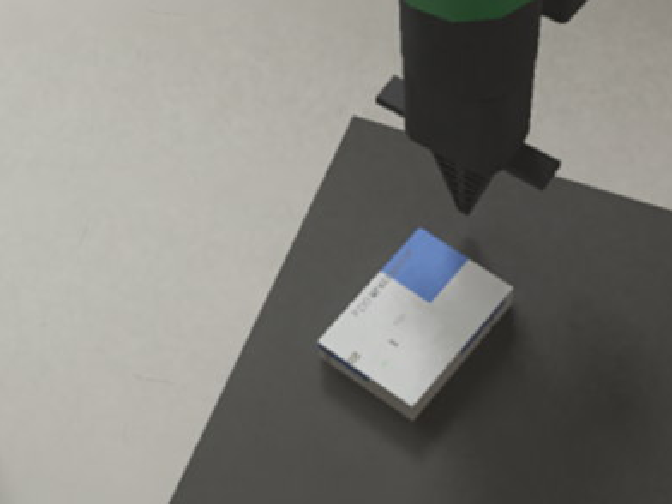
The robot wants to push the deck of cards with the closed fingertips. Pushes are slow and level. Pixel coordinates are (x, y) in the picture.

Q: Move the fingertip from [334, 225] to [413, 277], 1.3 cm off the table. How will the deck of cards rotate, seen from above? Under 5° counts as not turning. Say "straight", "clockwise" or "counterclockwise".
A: clockwise
